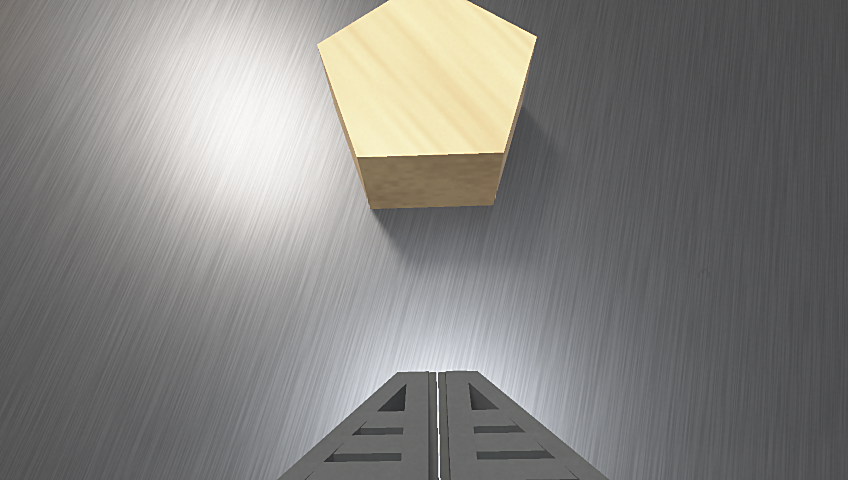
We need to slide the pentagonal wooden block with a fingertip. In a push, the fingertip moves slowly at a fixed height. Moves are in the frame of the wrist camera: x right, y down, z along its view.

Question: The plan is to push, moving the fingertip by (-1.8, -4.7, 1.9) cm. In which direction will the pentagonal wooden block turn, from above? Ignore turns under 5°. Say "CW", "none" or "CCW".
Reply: CW

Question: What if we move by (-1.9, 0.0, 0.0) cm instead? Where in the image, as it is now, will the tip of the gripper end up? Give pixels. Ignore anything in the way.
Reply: (312, 395)
